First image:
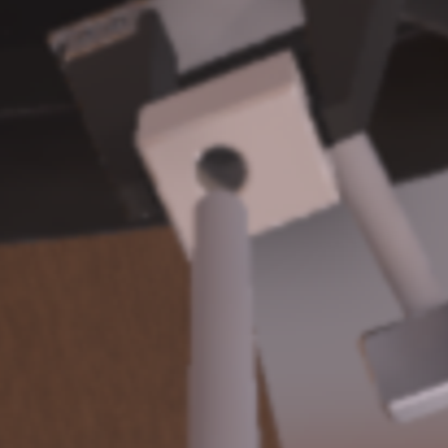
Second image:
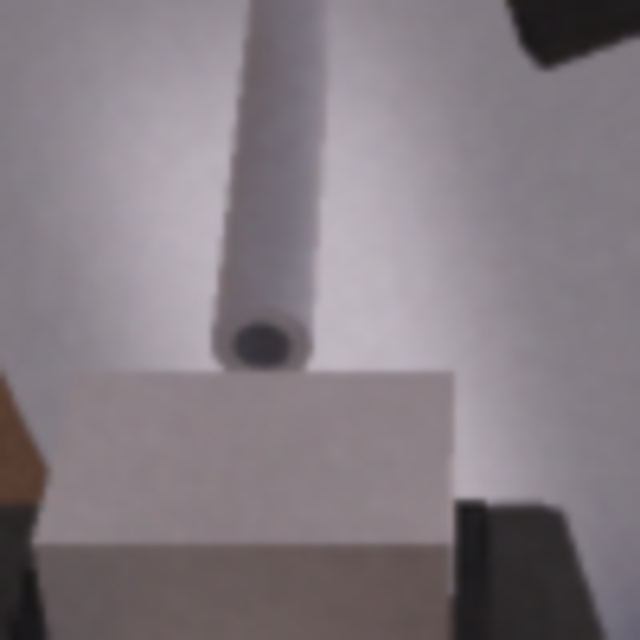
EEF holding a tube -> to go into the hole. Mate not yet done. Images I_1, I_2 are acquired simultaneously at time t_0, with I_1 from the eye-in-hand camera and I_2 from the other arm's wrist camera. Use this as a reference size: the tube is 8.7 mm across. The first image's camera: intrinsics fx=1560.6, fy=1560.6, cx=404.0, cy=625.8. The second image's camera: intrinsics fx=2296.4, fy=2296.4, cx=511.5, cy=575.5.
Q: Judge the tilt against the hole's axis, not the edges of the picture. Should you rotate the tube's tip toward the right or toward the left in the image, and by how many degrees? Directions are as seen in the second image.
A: Toward the left, 2°

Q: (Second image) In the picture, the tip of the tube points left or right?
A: right

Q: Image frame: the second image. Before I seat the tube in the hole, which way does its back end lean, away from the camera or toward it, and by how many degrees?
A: Toward the camera, by 4 degrees.

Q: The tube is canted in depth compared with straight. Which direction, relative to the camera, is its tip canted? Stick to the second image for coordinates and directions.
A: Away from the camera

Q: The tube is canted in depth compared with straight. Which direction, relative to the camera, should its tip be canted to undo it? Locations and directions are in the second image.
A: Toward the camera
